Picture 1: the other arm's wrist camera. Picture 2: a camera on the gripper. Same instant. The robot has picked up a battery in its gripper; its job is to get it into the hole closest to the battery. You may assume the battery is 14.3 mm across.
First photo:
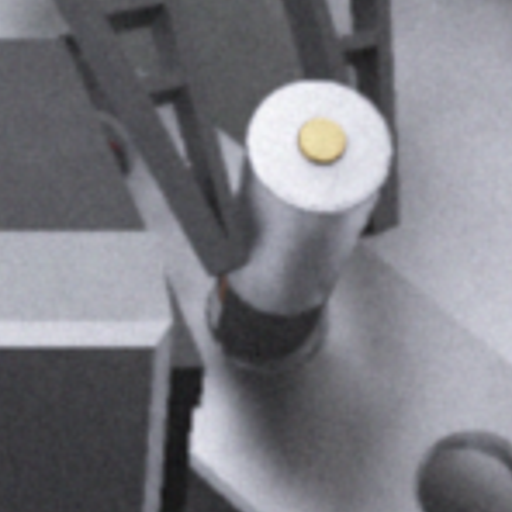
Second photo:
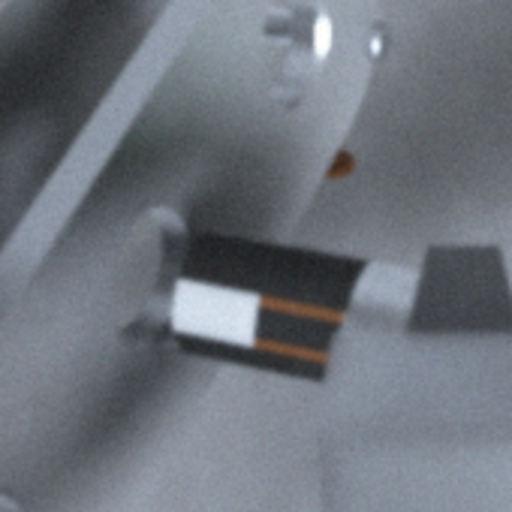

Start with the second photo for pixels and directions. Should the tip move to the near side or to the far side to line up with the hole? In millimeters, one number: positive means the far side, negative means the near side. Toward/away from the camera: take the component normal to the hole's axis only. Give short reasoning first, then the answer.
The second photo: tip at (198, 291), hole at (158, 275)
The first photo: tip at (263, 309), hole at (268, 315)
Let g be the gap along the axis, d the offset away from the second photo's camera, and s the offset downward in the second photo
s ≈ 0.7 mm
In the second photo it looks 4.7 mm out along the axis: 0.85 g + 0.53 d = 4.7
In the first photo it looks 0.6 mm out along the axis: 0.46 g - 0.89 d + 0.02 s = 0.6
Solving: g = 4.5 mm, d = 1.7 mm
Answer: -1.7
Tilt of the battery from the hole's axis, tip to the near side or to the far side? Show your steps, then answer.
If it were straight, the battery would be seen about 60° from end-on
It's seen about 68° from end-on
Its tail end leans 68 - 60 = 8° to the far side, so its tip points to the near side
Answer: Near side
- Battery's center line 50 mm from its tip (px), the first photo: (320, 144)
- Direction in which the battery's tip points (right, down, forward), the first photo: [0.06, 0.42, 0.91]
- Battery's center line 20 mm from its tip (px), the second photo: (366, 326)
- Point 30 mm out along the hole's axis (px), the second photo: (399, 335)
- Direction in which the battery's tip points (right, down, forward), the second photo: [-0.96, -0.19, 0.19]
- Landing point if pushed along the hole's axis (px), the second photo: (164, 283)
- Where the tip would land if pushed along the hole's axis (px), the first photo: (260, 324)
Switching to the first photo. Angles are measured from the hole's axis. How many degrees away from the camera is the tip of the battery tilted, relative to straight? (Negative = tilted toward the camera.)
8°
